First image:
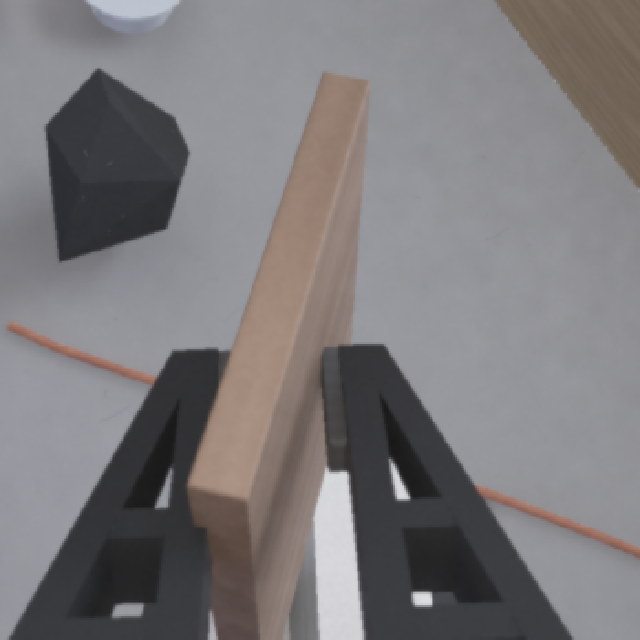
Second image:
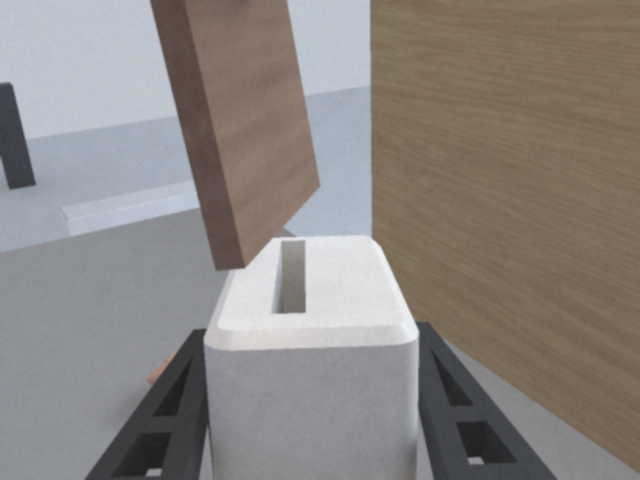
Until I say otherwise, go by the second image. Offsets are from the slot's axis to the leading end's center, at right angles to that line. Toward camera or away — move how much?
2 mm away from the camera.
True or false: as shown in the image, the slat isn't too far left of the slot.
False
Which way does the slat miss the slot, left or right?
left
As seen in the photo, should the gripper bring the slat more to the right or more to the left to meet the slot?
It should bring it more to the right.
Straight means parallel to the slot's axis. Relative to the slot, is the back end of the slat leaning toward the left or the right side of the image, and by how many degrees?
Toward the left side, 8.8 degrees
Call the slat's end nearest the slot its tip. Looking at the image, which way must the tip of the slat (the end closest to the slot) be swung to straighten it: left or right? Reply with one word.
left
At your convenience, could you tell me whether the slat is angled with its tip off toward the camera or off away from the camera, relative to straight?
Away
